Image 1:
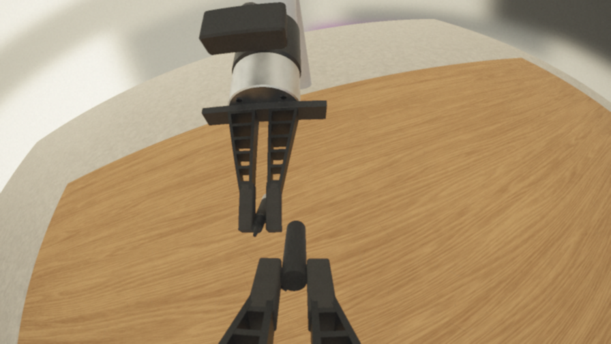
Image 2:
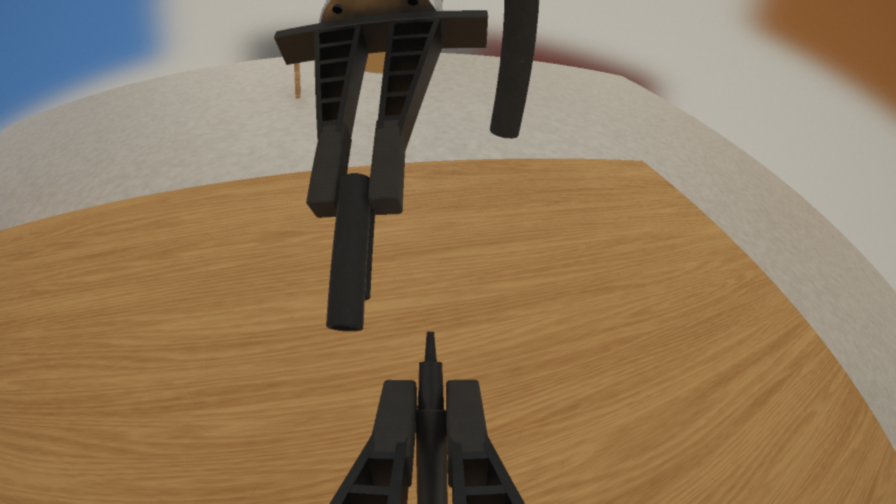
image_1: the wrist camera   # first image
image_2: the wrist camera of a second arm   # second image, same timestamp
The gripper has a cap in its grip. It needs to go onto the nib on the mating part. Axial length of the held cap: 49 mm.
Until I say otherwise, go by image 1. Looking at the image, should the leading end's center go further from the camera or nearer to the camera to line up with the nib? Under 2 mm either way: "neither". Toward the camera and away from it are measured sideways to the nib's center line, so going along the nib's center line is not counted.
further
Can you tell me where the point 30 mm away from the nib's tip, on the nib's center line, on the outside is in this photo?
(244, 263)
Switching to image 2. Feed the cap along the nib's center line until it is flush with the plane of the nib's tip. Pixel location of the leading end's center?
(344, 328)
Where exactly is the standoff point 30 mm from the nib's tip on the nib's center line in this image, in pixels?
(430, 237)
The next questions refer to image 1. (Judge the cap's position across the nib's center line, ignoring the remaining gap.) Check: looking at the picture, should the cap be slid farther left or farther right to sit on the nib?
Farther left
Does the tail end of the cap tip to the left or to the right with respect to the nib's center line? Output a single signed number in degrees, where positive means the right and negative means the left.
0
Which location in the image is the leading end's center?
(296, 228)
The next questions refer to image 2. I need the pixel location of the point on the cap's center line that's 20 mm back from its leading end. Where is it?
(348, 263)
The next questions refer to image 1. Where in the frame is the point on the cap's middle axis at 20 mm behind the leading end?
(295, 246)
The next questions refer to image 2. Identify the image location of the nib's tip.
(430, 331)
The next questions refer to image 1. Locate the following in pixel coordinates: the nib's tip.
(254, 235)
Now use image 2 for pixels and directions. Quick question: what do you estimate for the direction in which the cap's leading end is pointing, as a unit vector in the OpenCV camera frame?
[0.01, 0.94, -0.35]
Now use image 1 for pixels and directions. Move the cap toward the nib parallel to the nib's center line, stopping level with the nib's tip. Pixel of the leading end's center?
(296, 228)
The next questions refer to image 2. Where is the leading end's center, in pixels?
(344, 328)
